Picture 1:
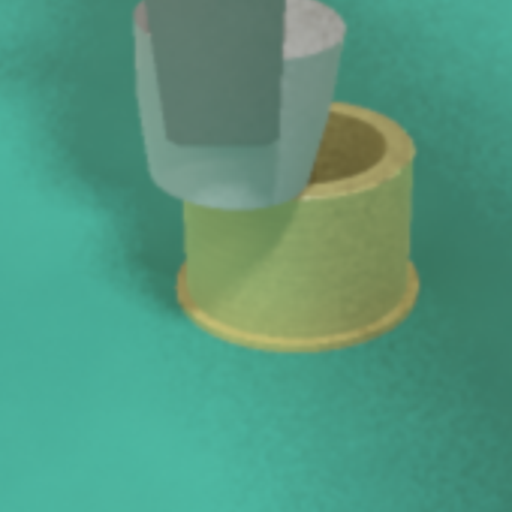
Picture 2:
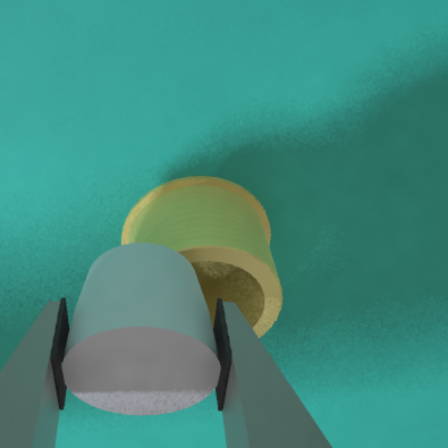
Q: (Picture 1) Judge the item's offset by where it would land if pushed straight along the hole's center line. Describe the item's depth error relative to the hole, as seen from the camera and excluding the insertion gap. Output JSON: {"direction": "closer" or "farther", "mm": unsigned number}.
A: {"direction": "closer", "mm": 16}
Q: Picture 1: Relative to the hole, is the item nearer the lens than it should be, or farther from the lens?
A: Nearer
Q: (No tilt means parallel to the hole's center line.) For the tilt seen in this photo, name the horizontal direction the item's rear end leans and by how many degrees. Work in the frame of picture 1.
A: Right, 5.1°
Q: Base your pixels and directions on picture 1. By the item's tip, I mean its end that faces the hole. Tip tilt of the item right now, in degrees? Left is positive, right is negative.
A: +5.1°
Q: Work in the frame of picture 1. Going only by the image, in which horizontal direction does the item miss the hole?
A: Leftward
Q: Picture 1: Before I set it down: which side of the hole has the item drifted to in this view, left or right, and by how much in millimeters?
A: Left, 12 millimeters
